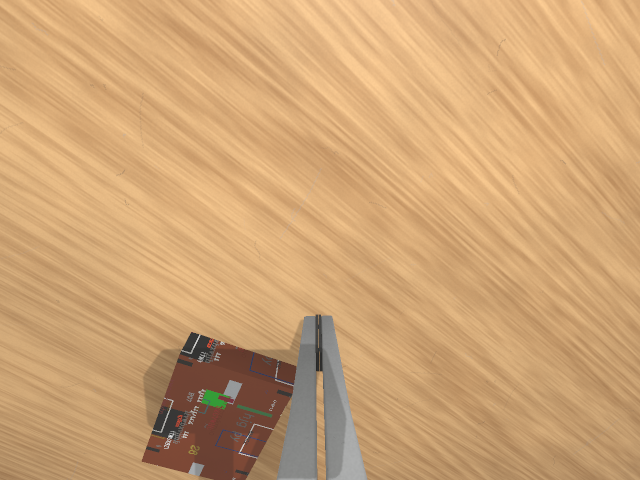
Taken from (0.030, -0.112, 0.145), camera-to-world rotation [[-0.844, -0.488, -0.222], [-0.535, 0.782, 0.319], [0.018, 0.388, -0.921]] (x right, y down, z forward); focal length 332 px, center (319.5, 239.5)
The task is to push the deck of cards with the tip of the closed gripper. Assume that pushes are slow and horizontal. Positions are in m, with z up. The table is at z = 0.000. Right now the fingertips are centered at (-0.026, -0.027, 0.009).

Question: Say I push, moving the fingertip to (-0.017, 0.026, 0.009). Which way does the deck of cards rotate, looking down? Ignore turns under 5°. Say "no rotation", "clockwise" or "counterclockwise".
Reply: no rotation
